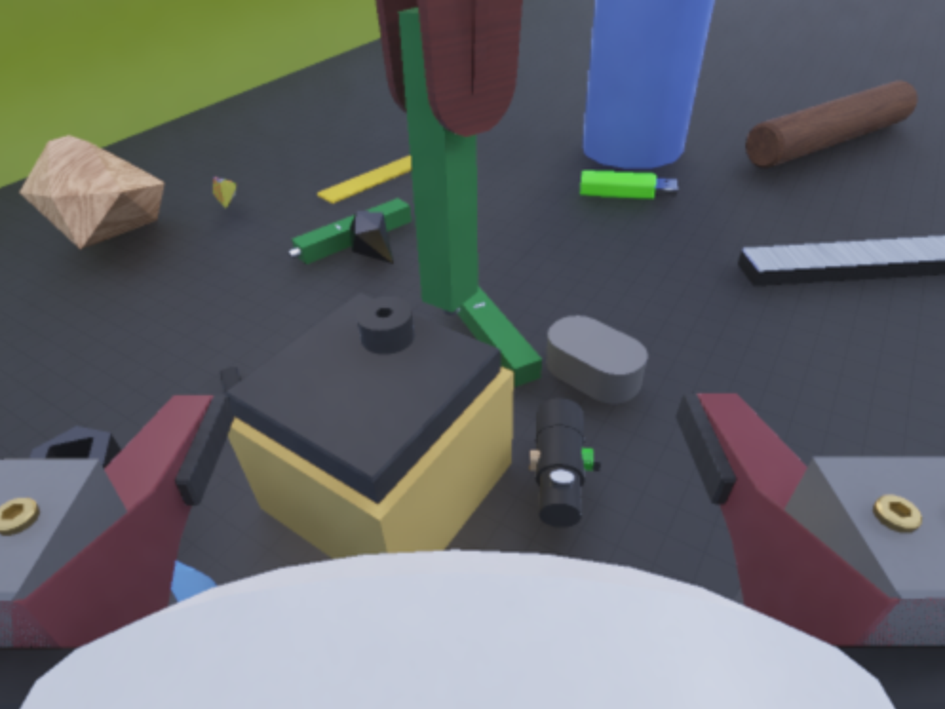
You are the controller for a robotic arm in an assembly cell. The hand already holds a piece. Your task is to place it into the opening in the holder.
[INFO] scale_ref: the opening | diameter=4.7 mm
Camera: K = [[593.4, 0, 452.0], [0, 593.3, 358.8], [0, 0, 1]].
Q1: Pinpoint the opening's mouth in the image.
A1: [384, 312]
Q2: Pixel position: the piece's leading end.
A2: [450, 311]
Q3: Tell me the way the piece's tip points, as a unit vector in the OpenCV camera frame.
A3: [0.04, 0.79, 0.62]
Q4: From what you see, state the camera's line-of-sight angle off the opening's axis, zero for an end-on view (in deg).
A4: 54
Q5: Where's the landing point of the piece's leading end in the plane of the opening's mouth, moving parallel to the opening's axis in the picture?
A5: [451, 322]
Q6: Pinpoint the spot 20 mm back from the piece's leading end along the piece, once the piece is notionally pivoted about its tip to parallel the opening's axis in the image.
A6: [446, 244]
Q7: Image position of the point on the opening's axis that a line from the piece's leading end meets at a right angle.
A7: [382, 301]
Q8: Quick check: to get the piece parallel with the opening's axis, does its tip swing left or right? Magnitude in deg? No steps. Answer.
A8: 1 deg right
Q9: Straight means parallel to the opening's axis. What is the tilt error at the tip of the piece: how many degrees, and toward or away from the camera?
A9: 3° toward the camera
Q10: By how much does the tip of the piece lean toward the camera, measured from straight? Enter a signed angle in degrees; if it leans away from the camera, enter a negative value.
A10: 3°
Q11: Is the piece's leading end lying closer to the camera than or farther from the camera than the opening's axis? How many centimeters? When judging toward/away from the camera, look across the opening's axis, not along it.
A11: 0.80 cm closer
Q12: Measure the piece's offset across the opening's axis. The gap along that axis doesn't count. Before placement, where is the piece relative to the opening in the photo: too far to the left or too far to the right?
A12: It's too far to the right.
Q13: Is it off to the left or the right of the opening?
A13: right
